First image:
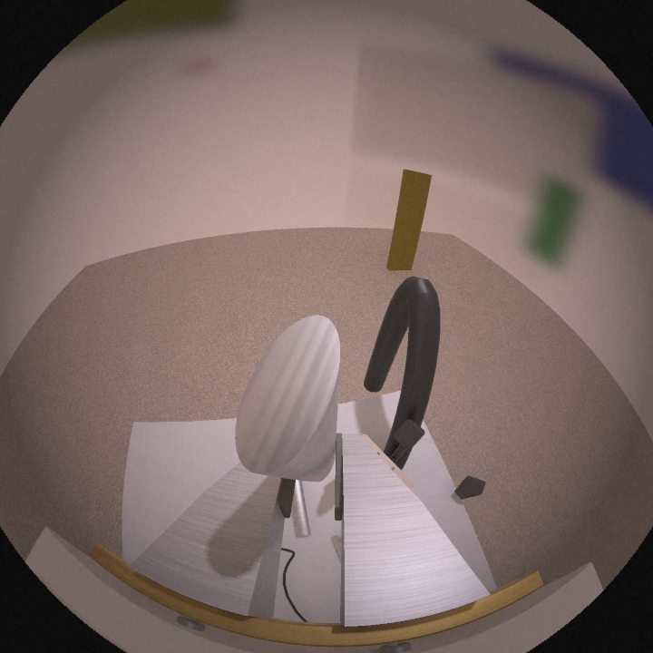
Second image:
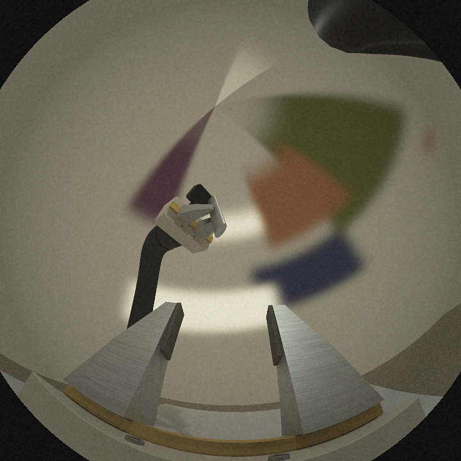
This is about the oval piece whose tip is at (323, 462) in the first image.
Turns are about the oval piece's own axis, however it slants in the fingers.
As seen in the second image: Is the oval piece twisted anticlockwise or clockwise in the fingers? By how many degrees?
18 degrees anticlockwise

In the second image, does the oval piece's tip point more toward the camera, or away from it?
Toward

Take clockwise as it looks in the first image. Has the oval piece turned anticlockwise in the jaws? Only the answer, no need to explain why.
No

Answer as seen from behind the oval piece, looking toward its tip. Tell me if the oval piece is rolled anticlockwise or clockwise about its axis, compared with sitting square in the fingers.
Clockwise

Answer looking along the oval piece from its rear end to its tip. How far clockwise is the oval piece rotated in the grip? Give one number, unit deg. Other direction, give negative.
18
